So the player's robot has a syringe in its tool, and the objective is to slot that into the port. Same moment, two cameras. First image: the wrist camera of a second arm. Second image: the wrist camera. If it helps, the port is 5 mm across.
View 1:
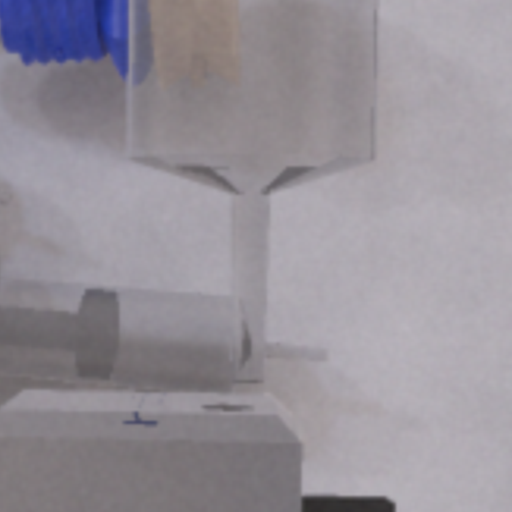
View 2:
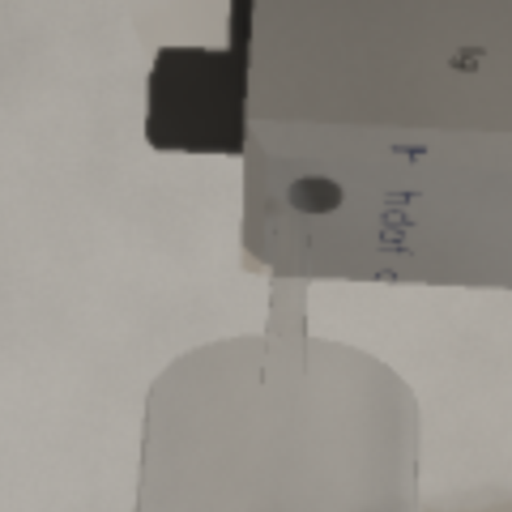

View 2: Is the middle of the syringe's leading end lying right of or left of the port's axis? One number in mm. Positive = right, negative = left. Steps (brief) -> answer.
Leading end at [292, 222], port at [315, 195]
Gap along the axis ≈ 2.3 mm
Pushed straight in, it lands at [294, 201]
Its miss has a component of 20.6 px left
Scale that way ≈ 11.48 px/mm
Offset = 20.6 / 11.48 = 1.8 mm
Answer: -1.8
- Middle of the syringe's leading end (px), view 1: [247, 381]
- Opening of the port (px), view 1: [227, 407]
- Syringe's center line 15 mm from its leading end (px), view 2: [284, 364]
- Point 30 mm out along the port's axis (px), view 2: [300, 491]
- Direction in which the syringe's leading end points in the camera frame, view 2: [0.06, -0.88, 0.47]
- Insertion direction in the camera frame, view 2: [0.06, -0.88, 0.46]
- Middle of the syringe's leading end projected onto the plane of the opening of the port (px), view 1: [247, 406]
